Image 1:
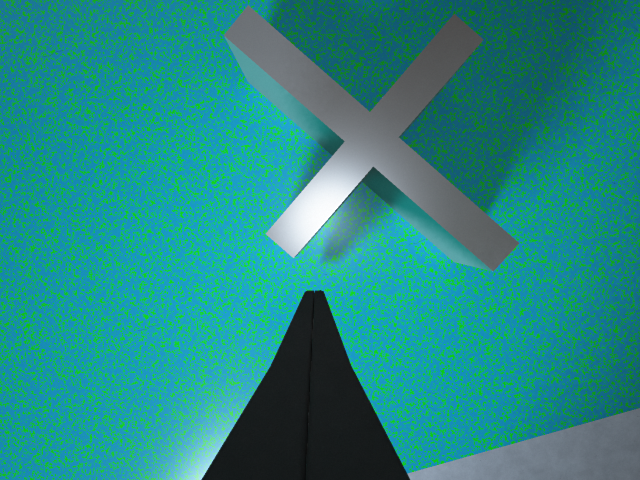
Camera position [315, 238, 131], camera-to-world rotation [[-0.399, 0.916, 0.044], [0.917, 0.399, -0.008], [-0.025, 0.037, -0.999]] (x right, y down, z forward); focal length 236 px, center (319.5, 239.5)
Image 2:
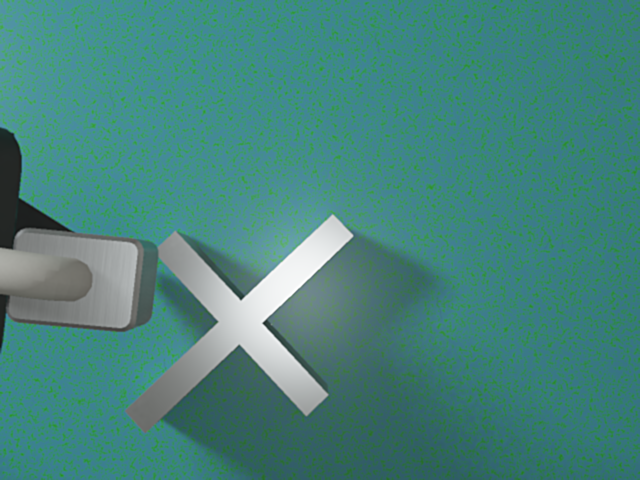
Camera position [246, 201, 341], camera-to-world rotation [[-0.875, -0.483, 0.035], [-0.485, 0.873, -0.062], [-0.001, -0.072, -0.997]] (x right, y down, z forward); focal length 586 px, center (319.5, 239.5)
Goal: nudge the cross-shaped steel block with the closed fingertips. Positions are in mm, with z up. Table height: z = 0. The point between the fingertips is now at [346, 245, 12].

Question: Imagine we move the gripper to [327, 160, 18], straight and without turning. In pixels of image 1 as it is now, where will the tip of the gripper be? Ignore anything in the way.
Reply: [168, 188]

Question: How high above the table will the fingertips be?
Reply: 18 mm

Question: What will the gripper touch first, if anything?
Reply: Nothing
